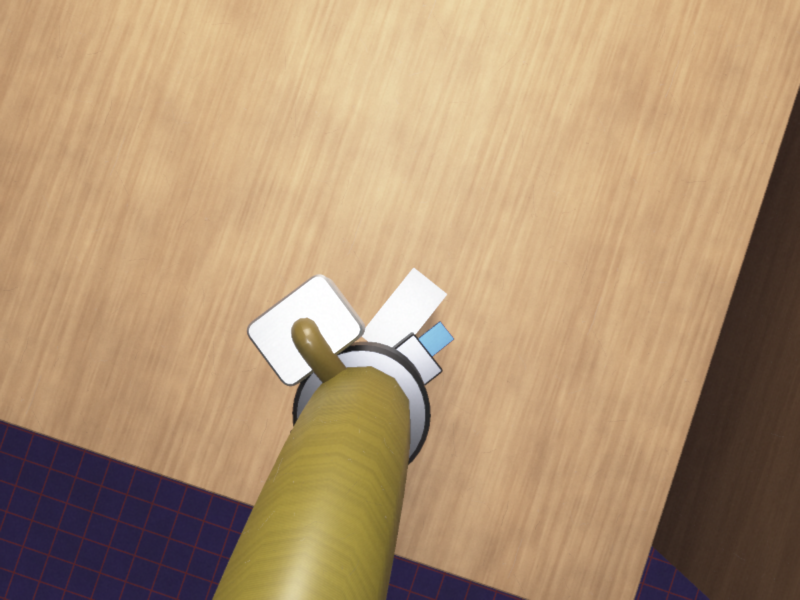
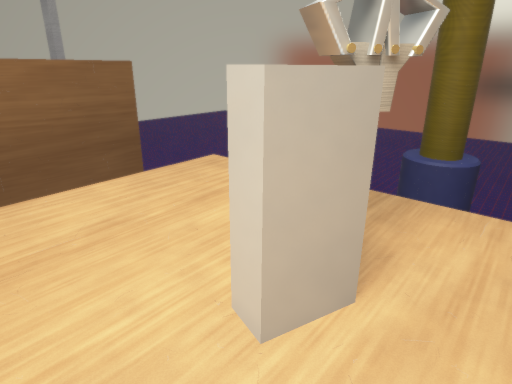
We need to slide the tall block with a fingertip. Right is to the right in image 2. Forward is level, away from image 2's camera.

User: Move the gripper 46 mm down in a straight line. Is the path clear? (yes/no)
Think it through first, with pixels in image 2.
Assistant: Path of the gripper's tip: (363, 109) to (354, 186)
Height above the table: 104 mm to 58 mm
After 4 mm, a finger hits the tall block at (346, 66).
Answer: no
